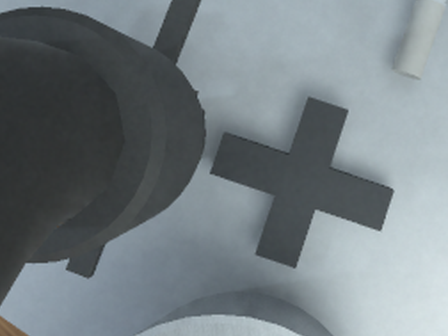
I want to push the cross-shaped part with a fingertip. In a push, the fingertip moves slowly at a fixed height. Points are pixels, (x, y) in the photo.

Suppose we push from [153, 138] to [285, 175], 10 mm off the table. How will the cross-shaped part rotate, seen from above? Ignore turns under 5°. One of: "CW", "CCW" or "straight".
straight

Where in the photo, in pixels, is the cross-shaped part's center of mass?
[302, 180]
